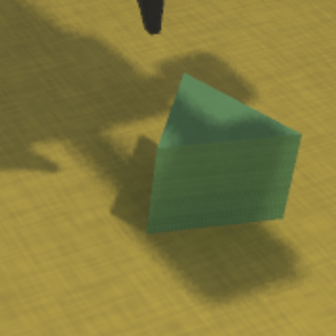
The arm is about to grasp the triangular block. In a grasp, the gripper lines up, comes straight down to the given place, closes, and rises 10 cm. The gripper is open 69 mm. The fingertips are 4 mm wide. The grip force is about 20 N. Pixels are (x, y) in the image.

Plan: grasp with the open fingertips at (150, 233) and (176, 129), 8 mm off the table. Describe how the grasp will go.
It's held firmly, and lifts cleanly.
